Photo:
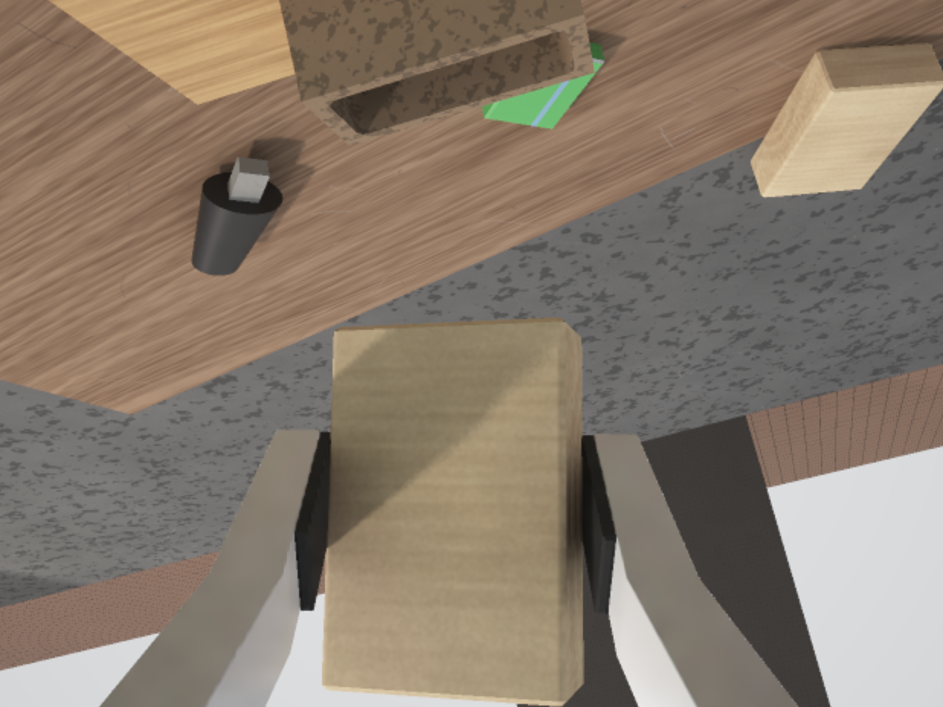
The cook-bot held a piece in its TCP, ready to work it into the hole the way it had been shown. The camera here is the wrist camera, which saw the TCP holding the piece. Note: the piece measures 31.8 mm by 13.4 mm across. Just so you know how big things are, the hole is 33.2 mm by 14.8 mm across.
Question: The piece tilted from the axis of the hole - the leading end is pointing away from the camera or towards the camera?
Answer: Away

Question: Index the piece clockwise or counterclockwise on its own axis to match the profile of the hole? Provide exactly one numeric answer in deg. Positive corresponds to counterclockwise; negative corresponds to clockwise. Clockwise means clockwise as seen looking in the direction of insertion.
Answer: -5

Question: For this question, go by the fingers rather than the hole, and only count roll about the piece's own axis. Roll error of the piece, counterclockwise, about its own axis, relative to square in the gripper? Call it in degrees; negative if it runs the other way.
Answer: 17

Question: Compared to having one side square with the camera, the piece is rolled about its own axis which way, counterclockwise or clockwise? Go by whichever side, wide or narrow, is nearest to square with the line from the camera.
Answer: Counterclockwise

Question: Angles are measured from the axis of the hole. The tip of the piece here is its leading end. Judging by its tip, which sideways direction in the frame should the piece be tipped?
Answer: Left

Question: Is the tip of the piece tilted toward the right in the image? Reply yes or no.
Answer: yes
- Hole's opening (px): [455, 86]
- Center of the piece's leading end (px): [459, 330]
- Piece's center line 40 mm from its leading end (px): [454, 633]
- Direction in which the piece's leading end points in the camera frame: [0.01, -0.99, 0.15]
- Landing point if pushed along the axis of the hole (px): [406, 101]
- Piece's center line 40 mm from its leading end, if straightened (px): [526, 623]
